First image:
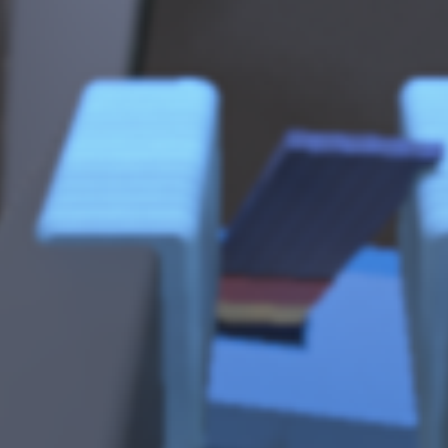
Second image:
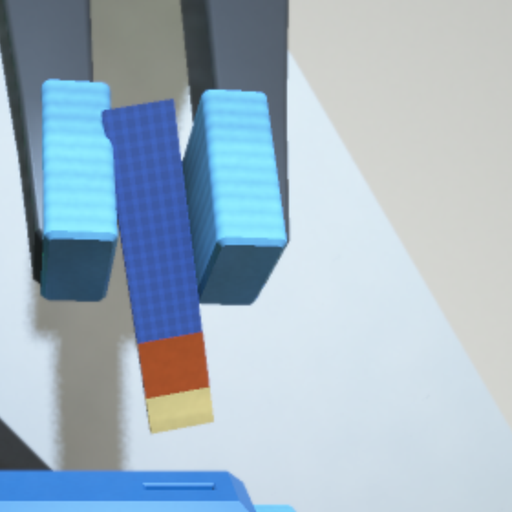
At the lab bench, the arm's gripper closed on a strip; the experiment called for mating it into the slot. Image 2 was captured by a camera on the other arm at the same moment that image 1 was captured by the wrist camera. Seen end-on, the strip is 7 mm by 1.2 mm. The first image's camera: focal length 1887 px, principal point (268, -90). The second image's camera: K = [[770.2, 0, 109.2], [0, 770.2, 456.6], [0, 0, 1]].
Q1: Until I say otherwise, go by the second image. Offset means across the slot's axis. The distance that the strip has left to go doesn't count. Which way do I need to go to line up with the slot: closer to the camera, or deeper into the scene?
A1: Closer to the camera.

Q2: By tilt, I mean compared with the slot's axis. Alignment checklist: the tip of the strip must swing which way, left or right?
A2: left

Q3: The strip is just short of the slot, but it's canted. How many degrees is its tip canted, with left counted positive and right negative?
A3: -9°
